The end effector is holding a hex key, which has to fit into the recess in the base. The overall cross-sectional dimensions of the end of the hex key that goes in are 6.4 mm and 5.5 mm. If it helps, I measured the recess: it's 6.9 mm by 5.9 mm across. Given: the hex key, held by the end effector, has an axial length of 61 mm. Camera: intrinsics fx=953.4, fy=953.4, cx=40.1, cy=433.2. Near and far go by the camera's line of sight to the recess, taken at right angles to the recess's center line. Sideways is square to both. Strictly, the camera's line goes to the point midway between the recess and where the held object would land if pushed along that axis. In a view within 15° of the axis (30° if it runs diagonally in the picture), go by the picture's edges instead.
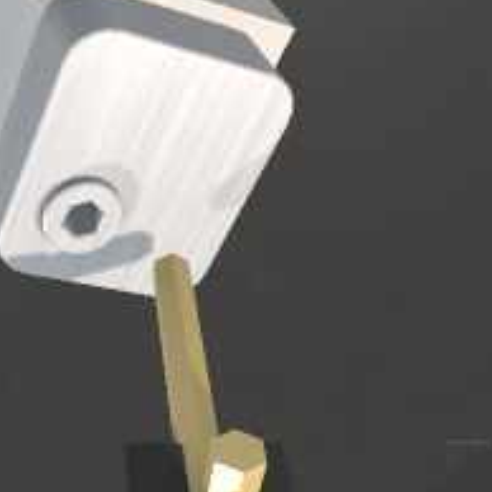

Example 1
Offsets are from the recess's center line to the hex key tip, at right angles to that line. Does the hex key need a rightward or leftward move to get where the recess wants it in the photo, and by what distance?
Leftward, 10 mm
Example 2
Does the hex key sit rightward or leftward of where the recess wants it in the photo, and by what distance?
Rightward, 10 mm
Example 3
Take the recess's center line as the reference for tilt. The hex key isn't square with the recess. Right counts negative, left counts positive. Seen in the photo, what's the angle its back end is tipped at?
11°
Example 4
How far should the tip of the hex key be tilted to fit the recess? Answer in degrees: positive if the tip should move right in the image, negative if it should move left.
-11°
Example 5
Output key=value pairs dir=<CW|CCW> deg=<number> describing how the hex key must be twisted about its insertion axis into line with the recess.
dir=CW deg=20
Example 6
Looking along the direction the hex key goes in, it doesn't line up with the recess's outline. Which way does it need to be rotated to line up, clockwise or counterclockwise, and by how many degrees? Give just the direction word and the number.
clockwise 20
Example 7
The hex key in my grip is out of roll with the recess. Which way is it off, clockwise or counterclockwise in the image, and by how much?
Counterclockwise, by 20°.
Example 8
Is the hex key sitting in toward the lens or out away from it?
out
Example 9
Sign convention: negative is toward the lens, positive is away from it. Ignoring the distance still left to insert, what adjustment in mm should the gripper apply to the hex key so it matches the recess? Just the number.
-12
